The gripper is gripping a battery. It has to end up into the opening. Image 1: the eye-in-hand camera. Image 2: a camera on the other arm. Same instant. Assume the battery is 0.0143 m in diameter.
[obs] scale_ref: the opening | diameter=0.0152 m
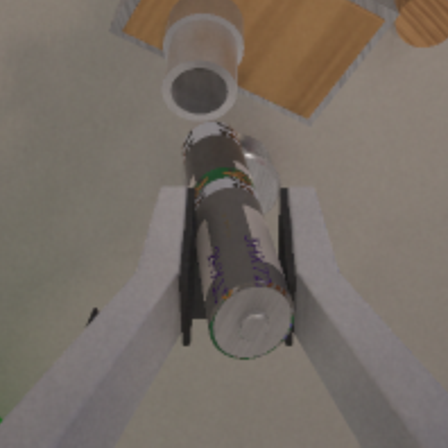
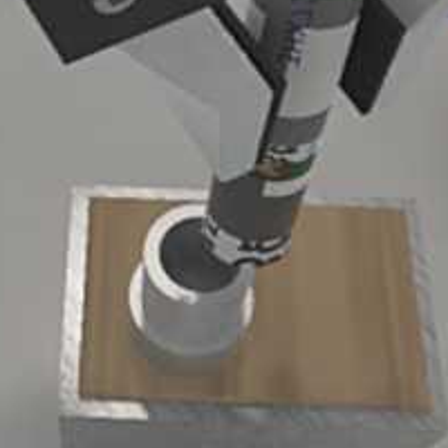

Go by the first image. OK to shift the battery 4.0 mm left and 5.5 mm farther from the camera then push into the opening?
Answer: Not yet. That move goes the wrong way. Swing the battery's rear end 9° left and 13° farther from the camera, pivoting on its tip. Move the battery 4.0 mm left and 5.5 mm closer to the camera. Then guide it straight in.
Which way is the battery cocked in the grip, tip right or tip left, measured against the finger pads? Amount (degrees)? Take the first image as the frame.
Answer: left, 10°
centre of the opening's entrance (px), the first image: [199, 91]
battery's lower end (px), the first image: [210, 147]
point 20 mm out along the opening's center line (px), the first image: [194, 149]
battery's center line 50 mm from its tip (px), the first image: [252, 322]
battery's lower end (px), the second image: [245, 236]
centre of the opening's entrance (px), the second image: [200, 253]
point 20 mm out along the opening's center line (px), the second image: [212, 198]
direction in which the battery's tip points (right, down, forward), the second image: [-0.07, 0.72, 0.69]
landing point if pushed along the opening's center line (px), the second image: [234, 271]
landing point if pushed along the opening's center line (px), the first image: [213, 108]
